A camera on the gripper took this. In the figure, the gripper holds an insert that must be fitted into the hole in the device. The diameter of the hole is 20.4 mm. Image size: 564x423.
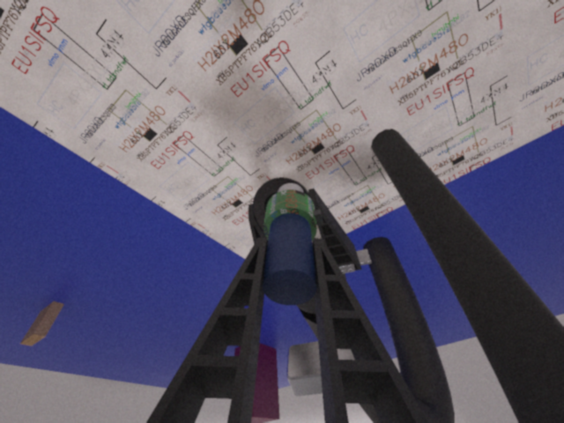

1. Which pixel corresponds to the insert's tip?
[290, 194]

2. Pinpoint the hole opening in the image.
[277, 205]

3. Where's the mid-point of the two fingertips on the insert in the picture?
[289, 248]

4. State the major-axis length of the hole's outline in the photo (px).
26

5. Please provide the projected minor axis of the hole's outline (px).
26

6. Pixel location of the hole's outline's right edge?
[290, 206]

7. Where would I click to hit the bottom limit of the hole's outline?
[277, 218]

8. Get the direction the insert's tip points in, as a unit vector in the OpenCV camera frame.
[0.03, -0.55, 0.83]

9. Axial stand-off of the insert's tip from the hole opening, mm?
Unclear when looking along the axis: about 0 to 18 mm. A look from the side would help.

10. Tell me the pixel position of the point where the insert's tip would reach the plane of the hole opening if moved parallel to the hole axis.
[292, 194]

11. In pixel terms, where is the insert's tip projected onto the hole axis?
[274, 206]

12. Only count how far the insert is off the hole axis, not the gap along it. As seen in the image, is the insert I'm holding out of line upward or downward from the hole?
upward

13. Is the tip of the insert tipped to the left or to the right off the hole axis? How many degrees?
5° left

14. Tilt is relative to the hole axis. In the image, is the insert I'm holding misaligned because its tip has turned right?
No

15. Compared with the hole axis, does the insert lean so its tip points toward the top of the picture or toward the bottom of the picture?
Up

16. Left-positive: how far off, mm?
-11.6 mm

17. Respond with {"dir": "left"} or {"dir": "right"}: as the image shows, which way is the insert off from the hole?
{"dir": "right"}
